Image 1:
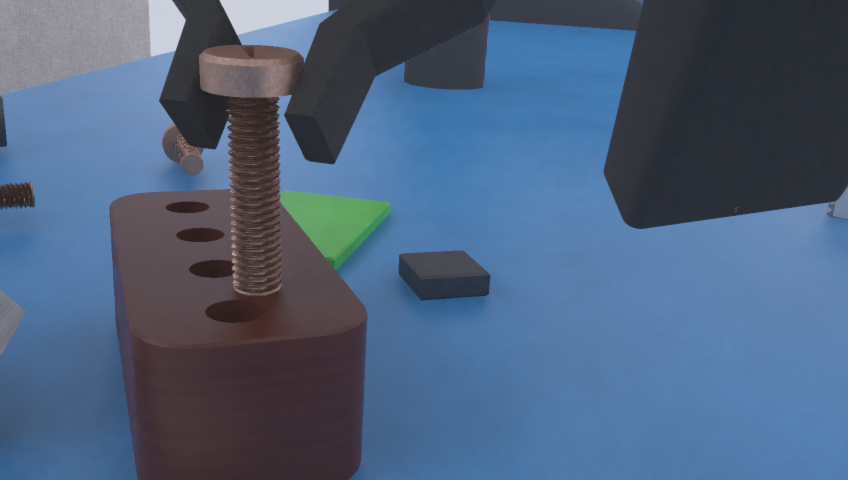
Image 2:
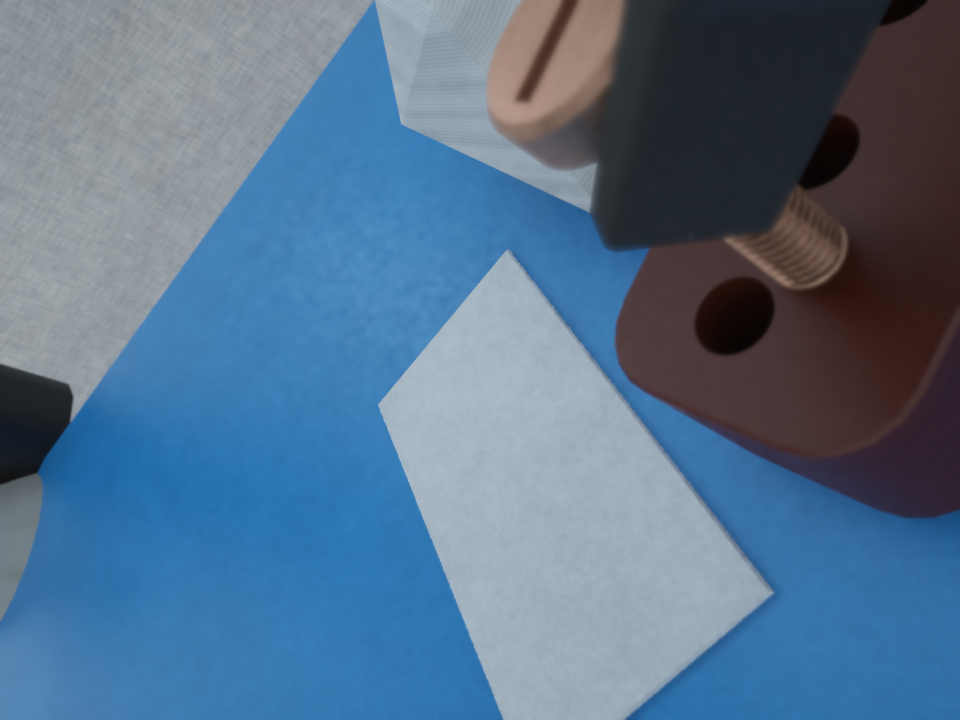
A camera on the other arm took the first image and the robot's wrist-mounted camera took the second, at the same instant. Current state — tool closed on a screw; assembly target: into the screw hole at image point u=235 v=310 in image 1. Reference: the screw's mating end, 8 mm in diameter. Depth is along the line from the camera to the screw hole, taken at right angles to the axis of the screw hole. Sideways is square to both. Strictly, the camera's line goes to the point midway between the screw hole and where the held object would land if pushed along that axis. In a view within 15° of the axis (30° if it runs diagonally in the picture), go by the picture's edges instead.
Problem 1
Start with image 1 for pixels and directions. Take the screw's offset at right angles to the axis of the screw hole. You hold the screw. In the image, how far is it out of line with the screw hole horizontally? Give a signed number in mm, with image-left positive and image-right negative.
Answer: -3 mm

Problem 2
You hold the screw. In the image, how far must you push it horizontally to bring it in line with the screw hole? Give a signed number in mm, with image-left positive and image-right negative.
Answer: +3 mm

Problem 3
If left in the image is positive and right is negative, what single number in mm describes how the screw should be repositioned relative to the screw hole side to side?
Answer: +3 mm

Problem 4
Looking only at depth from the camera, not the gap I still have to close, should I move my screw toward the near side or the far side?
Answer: Toward the near side.

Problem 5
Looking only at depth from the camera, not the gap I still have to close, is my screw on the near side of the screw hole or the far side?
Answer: It's on the far side.

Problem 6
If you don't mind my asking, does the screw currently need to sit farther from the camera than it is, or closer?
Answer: closer

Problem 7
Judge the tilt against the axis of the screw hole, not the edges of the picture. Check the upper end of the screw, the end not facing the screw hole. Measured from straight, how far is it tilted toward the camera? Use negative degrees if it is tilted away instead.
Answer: 3°

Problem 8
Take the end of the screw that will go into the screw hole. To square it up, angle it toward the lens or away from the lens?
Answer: Toward the lens
